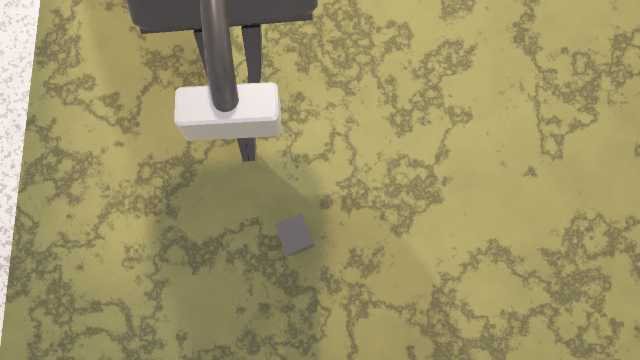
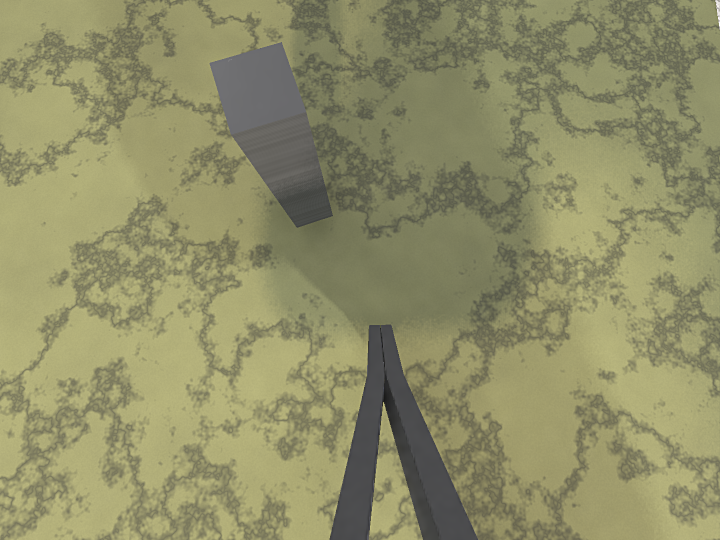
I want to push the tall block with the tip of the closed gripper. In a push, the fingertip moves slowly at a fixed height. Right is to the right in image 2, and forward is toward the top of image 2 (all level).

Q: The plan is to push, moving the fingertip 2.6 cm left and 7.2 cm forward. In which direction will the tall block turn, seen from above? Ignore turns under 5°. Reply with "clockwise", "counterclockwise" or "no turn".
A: counterclockwise

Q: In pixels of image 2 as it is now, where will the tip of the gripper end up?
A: (326, 195)

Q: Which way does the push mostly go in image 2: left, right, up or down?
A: up

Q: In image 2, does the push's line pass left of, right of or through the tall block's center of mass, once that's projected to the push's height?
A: Right of it

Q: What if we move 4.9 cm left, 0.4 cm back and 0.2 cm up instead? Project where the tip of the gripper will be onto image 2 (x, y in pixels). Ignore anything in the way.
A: (273, 350)

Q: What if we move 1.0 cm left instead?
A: (357, 340)

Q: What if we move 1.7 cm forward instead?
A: (379, 304)

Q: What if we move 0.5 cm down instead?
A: (379, 339)

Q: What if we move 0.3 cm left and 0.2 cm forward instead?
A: (373, 335)
